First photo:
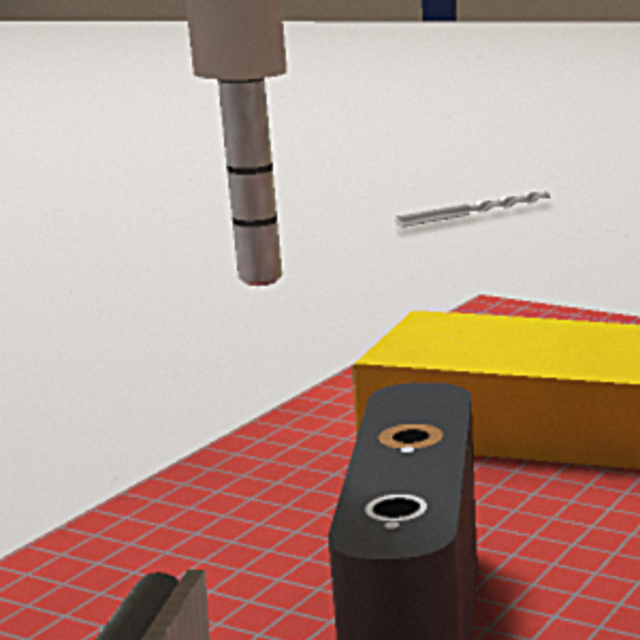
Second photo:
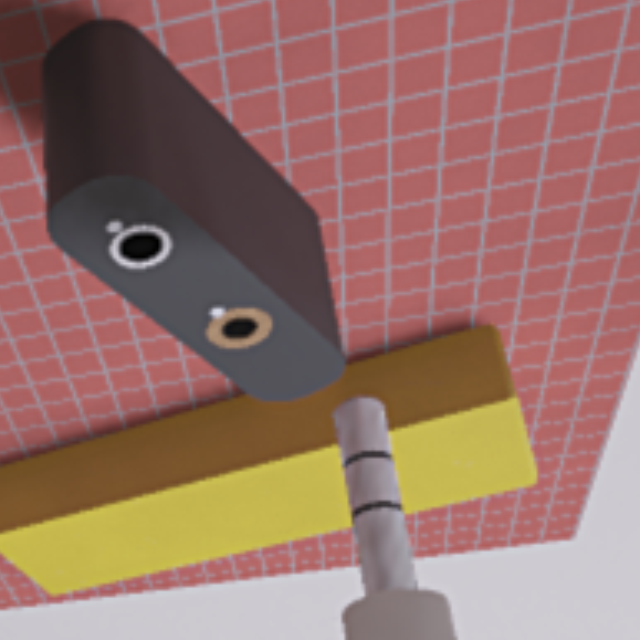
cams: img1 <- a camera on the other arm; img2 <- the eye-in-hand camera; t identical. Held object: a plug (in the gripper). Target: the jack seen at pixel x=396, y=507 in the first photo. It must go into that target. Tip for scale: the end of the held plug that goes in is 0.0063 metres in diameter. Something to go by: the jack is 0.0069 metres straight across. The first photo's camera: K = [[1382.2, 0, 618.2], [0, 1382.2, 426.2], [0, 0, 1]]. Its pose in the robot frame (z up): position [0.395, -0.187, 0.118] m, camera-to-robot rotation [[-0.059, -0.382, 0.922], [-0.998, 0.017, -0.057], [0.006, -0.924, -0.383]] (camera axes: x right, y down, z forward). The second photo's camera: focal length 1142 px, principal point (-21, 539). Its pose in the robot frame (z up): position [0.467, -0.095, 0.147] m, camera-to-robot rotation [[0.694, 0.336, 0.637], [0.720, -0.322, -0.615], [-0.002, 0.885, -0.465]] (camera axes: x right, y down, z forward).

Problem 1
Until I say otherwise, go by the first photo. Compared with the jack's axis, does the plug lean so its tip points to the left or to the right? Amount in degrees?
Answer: 0°
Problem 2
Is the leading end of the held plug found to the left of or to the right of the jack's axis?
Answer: Left
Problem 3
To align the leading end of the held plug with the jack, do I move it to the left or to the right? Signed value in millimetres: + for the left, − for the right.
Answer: -17
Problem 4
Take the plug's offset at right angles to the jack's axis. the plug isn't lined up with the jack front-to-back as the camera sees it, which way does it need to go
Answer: forward, toward the camera
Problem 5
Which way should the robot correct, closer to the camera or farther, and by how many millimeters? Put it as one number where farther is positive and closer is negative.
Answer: -22 mm
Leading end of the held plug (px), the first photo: (260, 282)
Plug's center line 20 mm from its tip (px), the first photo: (247, 145)
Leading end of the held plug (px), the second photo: (357, 405)
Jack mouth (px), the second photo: (140, 246)
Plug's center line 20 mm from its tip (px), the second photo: (381, 537)
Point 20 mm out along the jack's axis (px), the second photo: (150, 357)
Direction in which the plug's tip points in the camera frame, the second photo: [0.00, -0.89, 0.47]
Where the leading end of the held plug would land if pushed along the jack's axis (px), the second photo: (327, 245)
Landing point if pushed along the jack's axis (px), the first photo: (277, 457)
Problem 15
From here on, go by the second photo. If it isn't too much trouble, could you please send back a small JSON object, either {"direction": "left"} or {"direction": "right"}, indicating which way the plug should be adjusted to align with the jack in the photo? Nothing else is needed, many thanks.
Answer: {"direction": "left"}
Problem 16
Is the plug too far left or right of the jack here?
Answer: right
